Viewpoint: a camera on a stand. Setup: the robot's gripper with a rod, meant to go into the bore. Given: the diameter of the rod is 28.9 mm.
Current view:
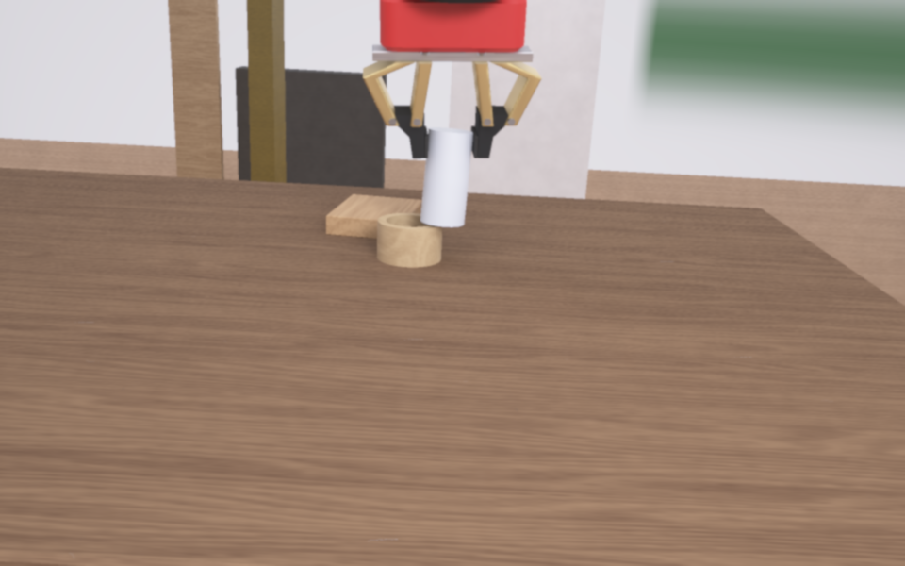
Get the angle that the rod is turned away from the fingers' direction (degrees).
13°

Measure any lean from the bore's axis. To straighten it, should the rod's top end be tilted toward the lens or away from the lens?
Toward the lens, 2 degrees.

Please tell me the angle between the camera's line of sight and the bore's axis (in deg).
76°

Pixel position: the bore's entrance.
(410, 220)

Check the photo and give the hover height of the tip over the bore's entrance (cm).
0.11 cm

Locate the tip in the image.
(442, 222)

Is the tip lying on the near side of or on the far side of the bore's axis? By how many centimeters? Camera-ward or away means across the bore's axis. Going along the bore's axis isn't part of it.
Can't tell exactly from this view: probably between 1.10 cm to the near side and 0.00 cm. A closer look or another angle would help.

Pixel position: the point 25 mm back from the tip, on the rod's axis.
(445, 184)

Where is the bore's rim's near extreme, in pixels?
(409, 227)

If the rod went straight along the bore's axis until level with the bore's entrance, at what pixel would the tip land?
(442, 223)

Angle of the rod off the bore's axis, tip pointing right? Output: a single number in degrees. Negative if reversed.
-3

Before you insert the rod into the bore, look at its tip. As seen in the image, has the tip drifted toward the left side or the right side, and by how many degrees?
The left side, 3 degrees

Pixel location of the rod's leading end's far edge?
(442, 217)
